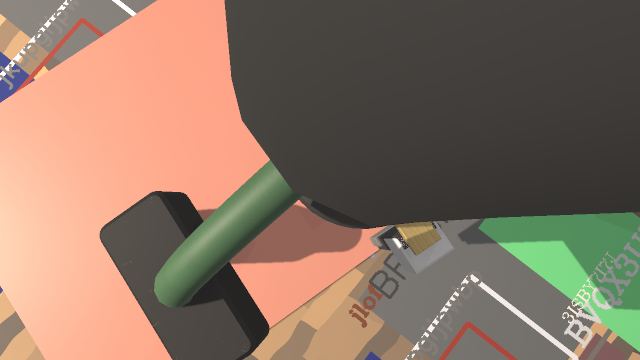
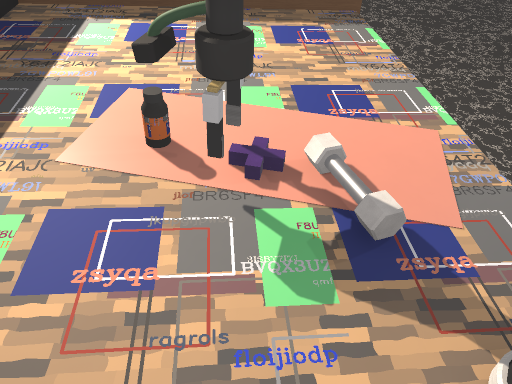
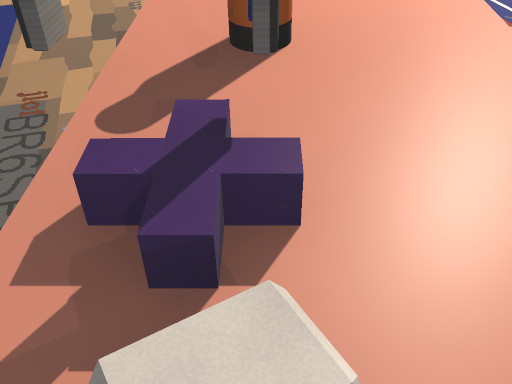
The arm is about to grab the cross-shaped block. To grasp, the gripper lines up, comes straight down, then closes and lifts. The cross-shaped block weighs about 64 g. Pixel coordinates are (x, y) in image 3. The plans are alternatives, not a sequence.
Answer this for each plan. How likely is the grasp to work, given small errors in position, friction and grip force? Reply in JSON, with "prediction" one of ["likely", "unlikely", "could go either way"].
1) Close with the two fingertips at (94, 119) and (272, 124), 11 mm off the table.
{"prediction": "likely"}
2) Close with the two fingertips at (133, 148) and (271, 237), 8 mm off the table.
{"prediction": "likely"}
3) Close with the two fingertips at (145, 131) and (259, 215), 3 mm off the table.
{"prediction": "unlikely"}
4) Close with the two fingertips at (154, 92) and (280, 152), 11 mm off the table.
{"prediction": "unlikely"}
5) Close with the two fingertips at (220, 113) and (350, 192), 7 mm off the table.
{"prediction": "unlikely"}
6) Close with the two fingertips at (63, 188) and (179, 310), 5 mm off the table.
{"prediction": "unlikely"}
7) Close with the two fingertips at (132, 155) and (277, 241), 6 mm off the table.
{"prediction": "likely"}
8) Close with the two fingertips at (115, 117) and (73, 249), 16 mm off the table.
{"prediction": "likely"}
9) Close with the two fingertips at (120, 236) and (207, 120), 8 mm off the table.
{"prediction": "likely"}
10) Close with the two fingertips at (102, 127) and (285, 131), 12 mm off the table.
{"prediction": "likely"}
